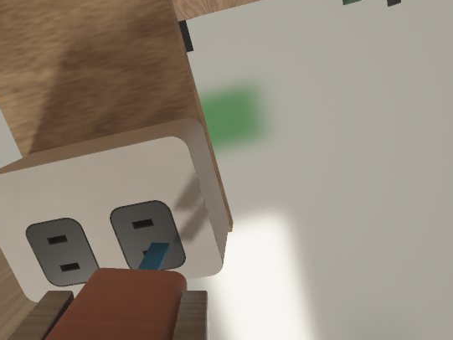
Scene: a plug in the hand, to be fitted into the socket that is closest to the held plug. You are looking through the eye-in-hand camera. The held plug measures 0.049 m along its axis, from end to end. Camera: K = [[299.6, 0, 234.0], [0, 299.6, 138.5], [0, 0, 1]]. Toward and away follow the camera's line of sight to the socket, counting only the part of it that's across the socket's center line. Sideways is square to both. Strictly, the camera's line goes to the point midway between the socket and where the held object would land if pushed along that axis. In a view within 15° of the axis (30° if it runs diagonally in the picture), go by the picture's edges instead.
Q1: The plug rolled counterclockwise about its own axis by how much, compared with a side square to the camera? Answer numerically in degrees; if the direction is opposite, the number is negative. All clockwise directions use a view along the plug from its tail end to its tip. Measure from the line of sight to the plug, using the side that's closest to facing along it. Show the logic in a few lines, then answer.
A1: Across its tip, its midline runs from [153, 258] to [171, 259]
Square to the camera, that would run from [154, 255] to [170, 262]
So it's rolled about 24° counterclockwise
Final answer: 24
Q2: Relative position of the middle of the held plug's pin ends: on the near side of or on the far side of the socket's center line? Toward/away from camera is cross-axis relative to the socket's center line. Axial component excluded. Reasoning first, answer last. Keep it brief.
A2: Tip at [162, 259], socket at [148, 238]
Gap along the axis ≈ 5.5 mm
Pushed straight in, it lands at [166, 249]
Its miss has a component of 2.2 px to the far side
Scale that way ≈ 2.24 px/mm
Offset = 2.2 / 2.24 = 1.0 mm
Final answer: Far side
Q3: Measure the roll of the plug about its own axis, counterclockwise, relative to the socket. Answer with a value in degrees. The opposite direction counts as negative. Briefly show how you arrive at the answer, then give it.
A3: Across its tip, its midline runs from [153, 258] to [171, 259]
Matched to the socket, that would run from [154, 260] to [170, 257]
So it's rolled about 14° clockwise
Final answer: -14
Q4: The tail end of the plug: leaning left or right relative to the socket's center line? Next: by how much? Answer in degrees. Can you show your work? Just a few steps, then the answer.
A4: Tip at [162, 259]
30 mm back along its center line: [128, 335]
If it were straight, that would be at [128, 335]
The difference has a component of 0.0 px right
At about 3.81 px/mm, that's 0.0 / 3.81 = 0.0 mm
Its tail end leans asin(0.0 / 30) = 0° that way
Final answer: 0°
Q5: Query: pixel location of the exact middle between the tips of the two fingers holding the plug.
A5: [131, 325]
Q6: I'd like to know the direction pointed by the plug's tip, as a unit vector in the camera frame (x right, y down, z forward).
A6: [0.06, -0.28, 0.96]
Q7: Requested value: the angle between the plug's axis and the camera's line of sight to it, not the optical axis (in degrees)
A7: 41
